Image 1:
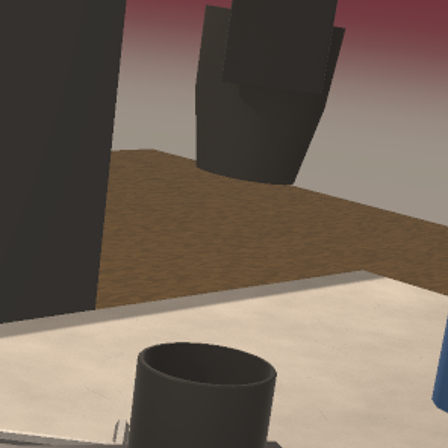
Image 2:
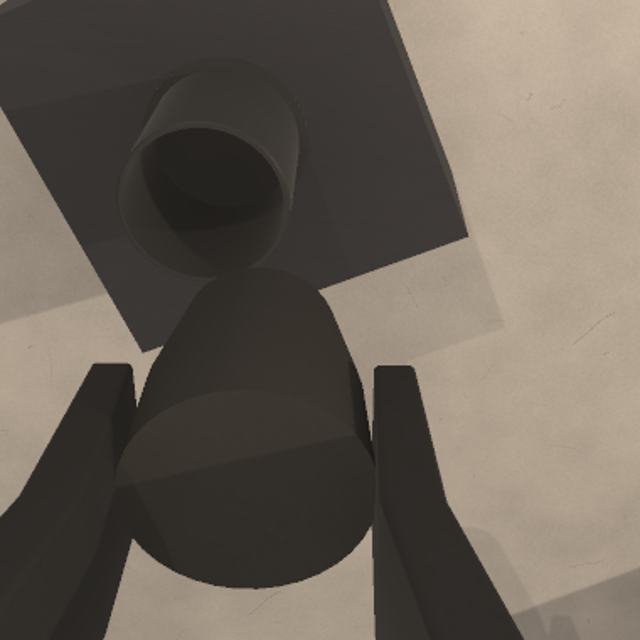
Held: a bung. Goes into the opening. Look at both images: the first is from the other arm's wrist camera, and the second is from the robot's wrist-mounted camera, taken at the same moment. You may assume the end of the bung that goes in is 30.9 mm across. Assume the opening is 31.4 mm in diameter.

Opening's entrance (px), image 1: [207, 363]
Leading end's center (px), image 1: [244, 174]
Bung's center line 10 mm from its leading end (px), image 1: [253, 132]
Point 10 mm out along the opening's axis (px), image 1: [212, 323]
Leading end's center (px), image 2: [260, 333]
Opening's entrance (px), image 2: [203, 205]
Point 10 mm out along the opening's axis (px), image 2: [196, 226]
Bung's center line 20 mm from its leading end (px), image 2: [254, 413]
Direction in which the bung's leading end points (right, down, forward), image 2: [-0.03, -0.50, 0.86]
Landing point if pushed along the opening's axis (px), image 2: [278, 221]
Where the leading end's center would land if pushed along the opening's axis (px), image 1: [221, 347]

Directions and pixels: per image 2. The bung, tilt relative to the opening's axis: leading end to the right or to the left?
Left

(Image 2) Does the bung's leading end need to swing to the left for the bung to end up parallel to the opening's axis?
No

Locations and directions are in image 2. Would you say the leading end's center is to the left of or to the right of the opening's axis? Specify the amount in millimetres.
Right, 15 mm

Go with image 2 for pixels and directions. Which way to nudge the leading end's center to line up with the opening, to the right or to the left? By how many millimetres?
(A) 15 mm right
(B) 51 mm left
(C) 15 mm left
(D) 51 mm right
C

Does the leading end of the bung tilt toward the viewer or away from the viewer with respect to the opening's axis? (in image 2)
Toward

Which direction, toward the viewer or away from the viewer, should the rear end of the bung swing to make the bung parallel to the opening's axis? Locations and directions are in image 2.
Toward

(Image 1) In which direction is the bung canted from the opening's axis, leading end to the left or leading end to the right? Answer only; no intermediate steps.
Left
